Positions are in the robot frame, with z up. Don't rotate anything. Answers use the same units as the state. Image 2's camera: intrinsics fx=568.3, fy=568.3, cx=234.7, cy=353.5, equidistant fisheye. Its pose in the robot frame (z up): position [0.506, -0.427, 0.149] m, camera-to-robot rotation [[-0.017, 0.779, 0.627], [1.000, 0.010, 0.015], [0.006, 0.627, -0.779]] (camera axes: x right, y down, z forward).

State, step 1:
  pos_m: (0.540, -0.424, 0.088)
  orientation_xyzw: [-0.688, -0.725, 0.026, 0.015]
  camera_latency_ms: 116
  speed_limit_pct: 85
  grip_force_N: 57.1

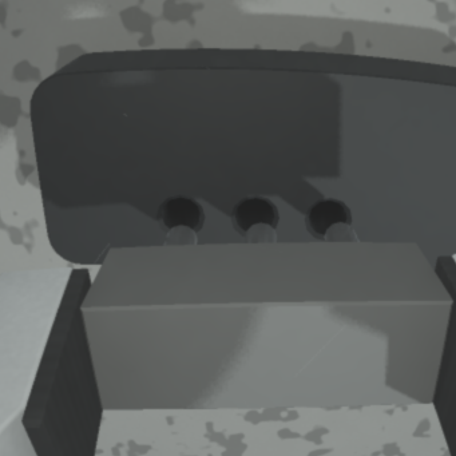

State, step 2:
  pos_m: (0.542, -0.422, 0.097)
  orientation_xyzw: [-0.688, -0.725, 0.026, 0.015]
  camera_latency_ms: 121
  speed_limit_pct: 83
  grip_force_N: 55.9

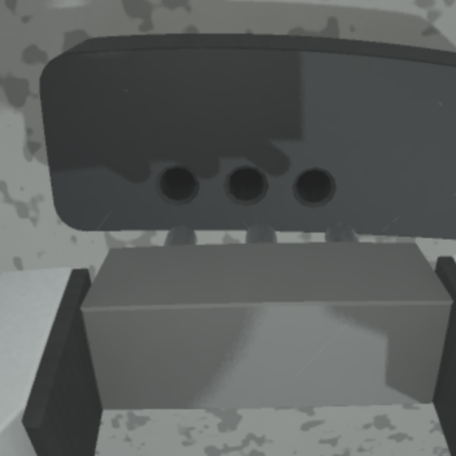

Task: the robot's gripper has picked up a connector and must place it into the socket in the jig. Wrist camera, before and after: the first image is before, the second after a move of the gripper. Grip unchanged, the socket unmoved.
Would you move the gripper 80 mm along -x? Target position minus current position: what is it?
(-0.080, 0.000, 0.000)
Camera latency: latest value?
121 ms
